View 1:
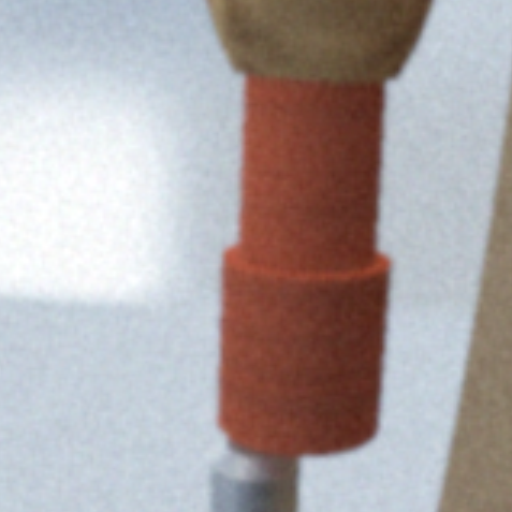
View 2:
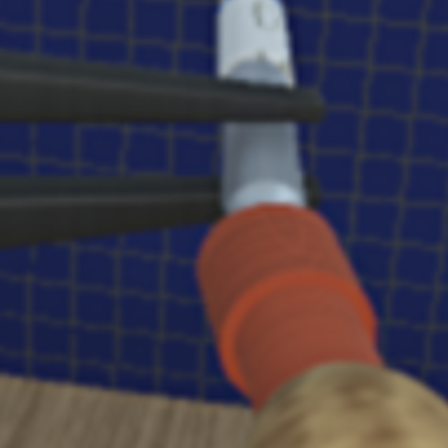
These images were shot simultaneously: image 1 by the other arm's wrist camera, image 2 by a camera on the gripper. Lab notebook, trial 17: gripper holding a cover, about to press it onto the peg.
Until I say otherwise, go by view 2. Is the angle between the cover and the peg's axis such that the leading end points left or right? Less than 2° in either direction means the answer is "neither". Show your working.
Leading end at (268, 265)
30 mm back along its center line: (314, 380)
If it were straight, that would be at (277, 375)
The difference has a component of 36.8 px right
At about 8.63 px/mm, that's 36.8 / 8.63 = 4.3 mm
Its back end leans asin(4.3 / 30) = 8° that way, so its leading end points left
=> left
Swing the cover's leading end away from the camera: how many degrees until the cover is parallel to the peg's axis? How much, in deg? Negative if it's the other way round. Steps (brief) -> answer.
Leading end at (268, 265)
30 mm back along its center line: (314, 380)
If it were straight, that would be at (277, 375)
The difference has a component of 8.9 px away from the camera
At about 7.33 px/mm, that's 8.9 / 7.33 = 1.2 mm
Its back end leans asin(1.2 / 30) = 2° that way, so its leading end points toward the camera
=> 2
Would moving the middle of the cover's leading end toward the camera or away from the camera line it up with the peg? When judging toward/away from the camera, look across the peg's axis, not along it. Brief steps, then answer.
View 2: leading end at (268, 265), peg at (266, 225)
View 1: leading end at (297, 425), peg at (255, 441)
Let g be the gap along the axis, d the offset away from view 2's camera, and s the offset to the right in view 2
s ≈ -0.1 mm
In view 2 it looks 5.4 mm out along the axis: 0.41 g + 0.91 d = 5.4
In view 1 it looks 2.0 mm out along the axis: 0.85 g + 0.07 d + 0.52 s = 2.0
Solving: g = 2.0 mm, d = 5.0 mm
=> toward
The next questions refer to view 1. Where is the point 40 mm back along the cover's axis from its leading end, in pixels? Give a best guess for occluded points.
(315, 84)
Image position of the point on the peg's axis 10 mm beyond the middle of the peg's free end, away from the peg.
(256, 367)
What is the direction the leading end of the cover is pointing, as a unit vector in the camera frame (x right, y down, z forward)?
[-0.04, 0.98, 0.20]
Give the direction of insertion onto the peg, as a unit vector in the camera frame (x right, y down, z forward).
[-0.01, 0.94, 0.34]
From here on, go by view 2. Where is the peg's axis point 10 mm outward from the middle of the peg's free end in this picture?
(268, 256)
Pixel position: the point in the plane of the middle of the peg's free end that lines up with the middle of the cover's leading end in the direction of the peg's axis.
(268, 258)
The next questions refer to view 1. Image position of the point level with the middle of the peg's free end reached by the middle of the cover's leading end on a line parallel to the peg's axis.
(297, 440)
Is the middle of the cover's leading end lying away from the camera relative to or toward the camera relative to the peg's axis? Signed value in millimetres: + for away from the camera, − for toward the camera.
0.6
